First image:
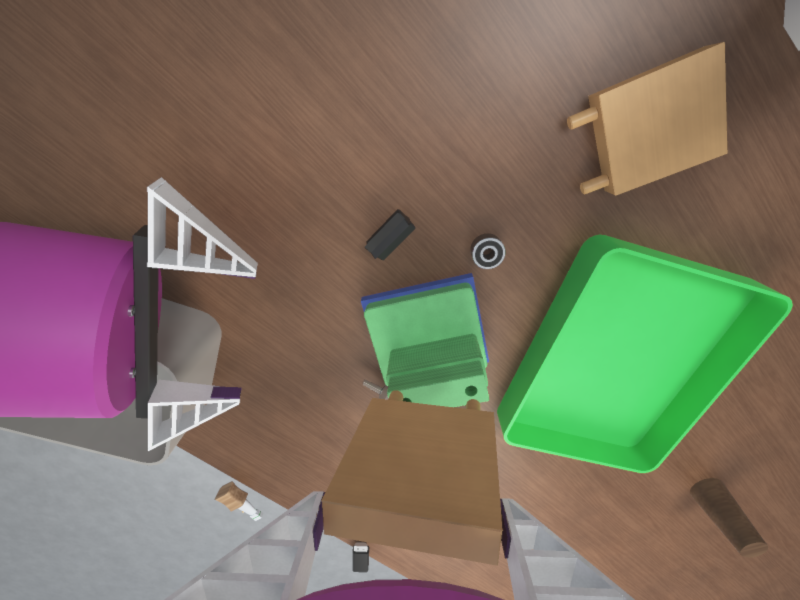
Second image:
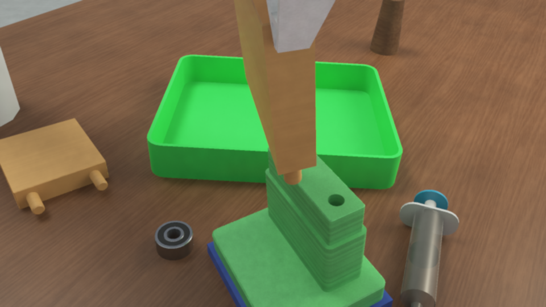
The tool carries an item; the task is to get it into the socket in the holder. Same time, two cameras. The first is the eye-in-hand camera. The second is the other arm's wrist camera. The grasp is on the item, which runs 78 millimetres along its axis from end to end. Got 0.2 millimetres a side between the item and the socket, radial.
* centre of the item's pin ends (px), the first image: (434, 400)
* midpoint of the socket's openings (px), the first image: (438, 397)
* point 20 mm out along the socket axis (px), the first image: (439, 419)
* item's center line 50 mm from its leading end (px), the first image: (420, 469)
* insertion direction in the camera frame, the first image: [0.03, -0.36, 0.93]
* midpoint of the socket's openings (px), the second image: (312, 174)
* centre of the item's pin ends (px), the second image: (280, 143)
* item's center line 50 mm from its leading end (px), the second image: (270, 46)
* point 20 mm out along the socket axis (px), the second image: (313, 140)
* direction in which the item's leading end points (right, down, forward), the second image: [0.08, 0.66, 0.75]
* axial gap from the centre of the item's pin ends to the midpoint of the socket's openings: 25 mm
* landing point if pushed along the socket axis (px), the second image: (282, 185)
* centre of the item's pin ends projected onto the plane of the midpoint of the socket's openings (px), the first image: (433, 373)
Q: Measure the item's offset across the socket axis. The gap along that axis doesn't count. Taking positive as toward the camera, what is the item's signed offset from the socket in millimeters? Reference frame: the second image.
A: +8 mm
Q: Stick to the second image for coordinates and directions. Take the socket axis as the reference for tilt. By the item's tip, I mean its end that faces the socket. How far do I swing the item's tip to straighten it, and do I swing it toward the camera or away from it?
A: 9.0°, toward the camera
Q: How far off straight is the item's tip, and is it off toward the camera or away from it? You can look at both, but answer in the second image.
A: 9.0°, away from the camera
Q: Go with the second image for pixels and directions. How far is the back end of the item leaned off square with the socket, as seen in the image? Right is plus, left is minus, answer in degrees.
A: -1.7°
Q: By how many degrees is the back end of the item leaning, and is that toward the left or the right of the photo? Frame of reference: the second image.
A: 1.7°, toward the left.
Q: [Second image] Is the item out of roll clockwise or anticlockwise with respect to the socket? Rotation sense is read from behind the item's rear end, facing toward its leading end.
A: clockwise
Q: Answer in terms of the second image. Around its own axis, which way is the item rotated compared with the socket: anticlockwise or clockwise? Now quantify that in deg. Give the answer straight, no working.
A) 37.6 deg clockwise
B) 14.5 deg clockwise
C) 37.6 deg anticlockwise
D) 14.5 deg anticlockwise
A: B
